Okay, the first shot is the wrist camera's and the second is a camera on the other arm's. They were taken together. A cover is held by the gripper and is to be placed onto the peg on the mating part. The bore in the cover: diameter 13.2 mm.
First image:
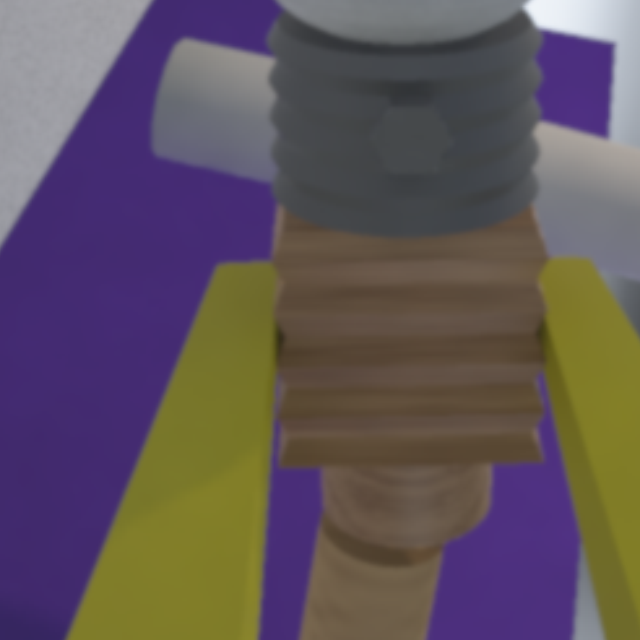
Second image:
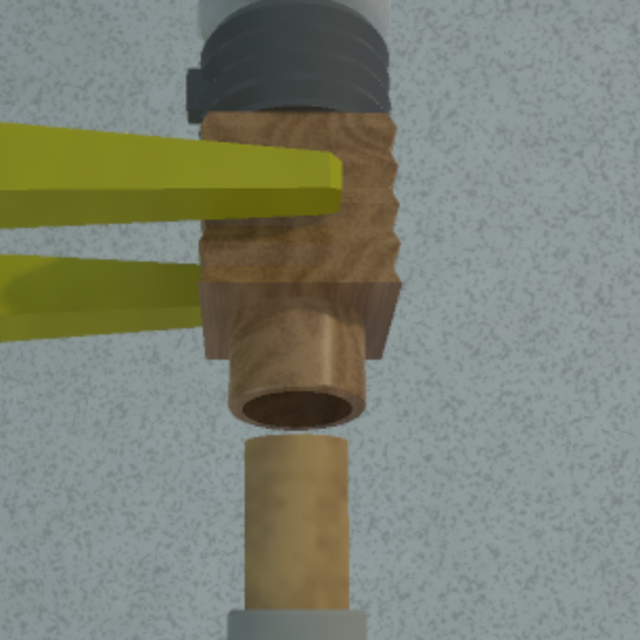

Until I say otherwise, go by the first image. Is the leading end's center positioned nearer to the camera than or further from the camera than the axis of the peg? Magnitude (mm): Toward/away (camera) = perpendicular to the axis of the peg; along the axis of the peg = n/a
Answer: 0.3 mm further
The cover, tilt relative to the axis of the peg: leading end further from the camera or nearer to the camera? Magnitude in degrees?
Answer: 1.4 deg further
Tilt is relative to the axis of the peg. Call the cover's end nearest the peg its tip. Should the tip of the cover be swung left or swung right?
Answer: It should be swung left.
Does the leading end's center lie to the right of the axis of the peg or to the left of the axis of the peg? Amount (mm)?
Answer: 1.7 mm right
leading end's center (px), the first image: (406, 498)
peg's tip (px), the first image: (382, 527)
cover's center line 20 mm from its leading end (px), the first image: (405, 313)
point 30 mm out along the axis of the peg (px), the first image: (434, 251)
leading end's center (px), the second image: (297, 409)
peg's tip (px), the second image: (296, 441)
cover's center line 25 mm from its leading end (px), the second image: (295, 220)
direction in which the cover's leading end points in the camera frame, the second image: [0.00, 0.97, -0.26]
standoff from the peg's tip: 3.6 mm
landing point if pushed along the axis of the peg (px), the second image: (297, 439)
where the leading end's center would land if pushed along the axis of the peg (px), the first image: (400, 529)
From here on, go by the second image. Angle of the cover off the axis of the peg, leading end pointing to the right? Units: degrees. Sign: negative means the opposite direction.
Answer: 0.4
